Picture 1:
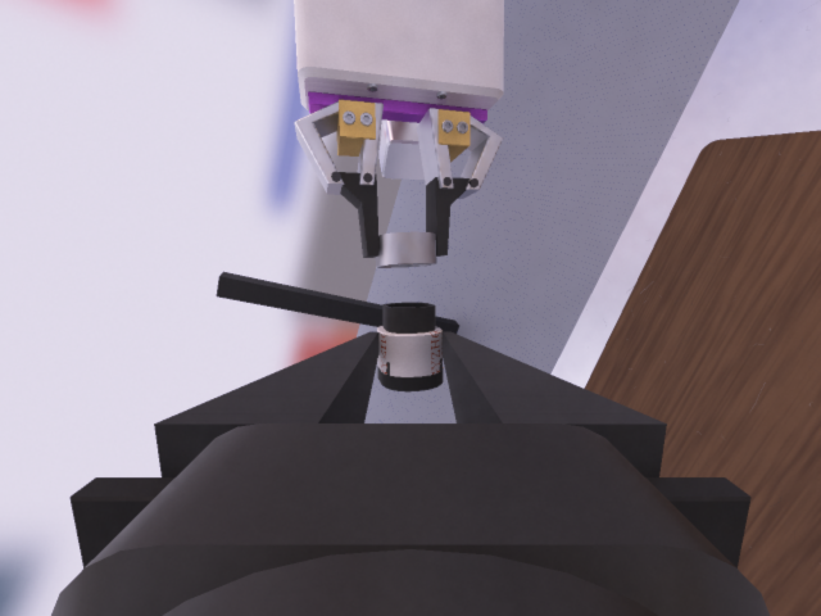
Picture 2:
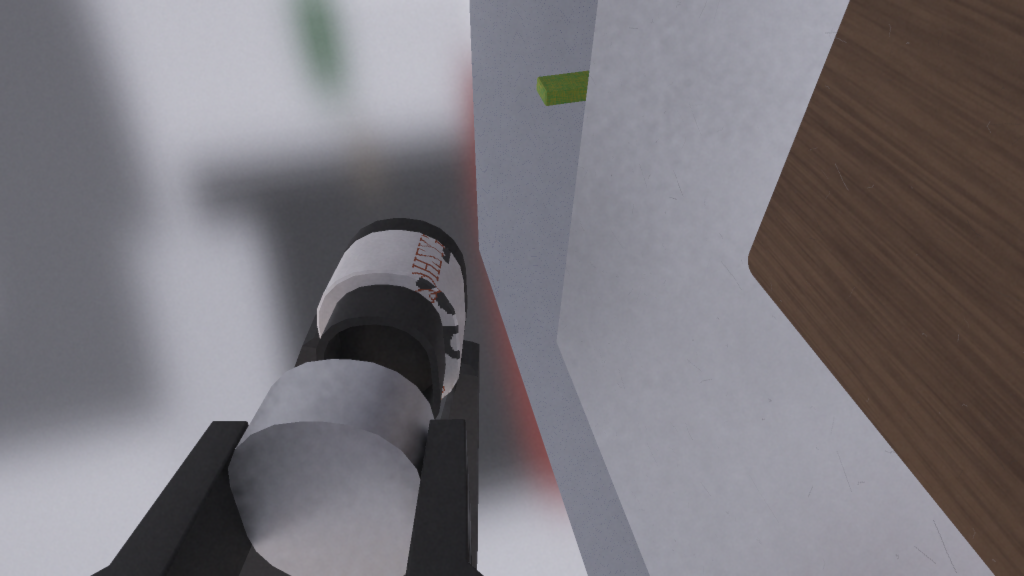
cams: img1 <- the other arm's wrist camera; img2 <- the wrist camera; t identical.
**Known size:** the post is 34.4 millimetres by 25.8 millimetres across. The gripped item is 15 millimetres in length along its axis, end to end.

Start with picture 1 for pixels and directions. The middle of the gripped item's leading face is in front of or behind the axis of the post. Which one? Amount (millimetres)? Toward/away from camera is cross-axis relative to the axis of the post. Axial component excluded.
3 mm behind
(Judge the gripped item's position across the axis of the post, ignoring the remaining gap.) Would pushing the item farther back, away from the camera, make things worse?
Yes
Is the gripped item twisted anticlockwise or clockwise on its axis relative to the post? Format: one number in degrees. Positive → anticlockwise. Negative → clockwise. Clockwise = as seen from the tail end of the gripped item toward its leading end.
0
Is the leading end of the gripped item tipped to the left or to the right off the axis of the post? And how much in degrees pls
1 degree right
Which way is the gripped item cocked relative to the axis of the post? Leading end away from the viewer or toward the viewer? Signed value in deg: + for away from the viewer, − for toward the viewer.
-1
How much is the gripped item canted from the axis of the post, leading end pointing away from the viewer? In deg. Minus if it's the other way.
-1
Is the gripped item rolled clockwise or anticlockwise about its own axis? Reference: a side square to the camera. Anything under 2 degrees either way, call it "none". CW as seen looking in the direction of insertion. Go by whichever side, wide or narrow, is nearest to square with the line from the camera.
Anticlockwise
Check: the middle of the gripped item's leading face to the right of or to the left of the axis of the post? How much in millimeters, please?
1 mm left
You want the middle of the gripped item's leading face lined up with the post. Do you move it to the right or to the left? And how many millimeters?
1 mm right
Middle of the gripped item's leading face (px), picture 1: [405, 266]
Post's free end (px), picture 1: [408, 304]
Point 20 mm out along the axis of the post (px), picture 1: [407, 267]
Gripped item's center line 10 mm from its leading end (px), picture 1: [404, 247]
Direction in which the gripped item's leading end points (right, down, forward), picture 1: [0.04, 1.00, 0.08]
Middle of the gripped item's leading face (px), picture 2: [355, 443]
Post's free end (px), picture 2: [380, 381]
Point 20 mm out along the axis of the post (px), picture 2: [360, 450]
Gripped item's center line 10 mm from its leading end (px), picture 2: [341, 486]
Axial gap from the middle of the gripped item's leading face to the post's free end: 21 mm
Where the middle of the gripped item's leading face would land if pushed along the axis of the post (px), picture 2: [376, 371]
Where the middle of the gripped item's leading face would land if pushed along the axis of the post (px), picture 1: [406, 304]
